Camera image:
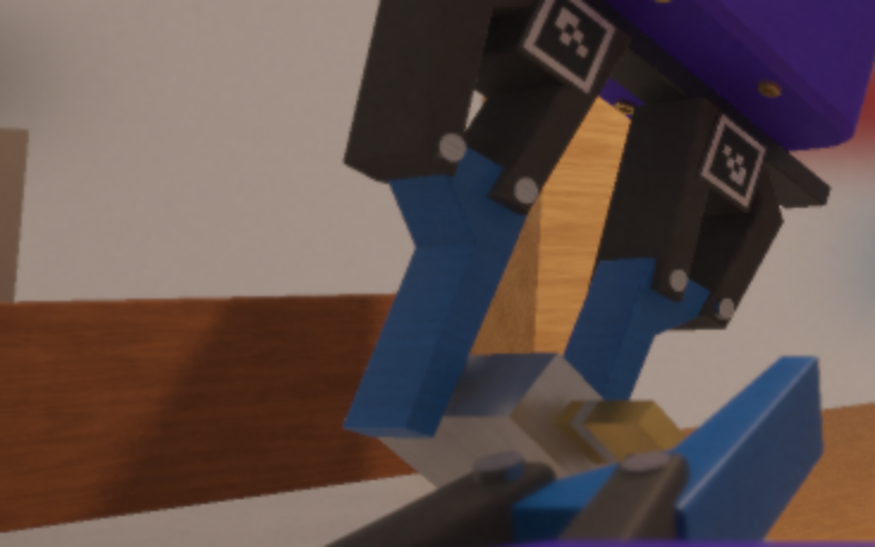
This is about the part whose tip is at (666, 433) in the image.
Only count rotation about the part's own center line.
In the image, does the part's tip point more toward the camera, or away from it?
toward
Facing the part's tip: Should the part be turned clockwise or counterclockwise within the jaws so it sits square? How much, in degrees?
counterclockwise, 19 degrees
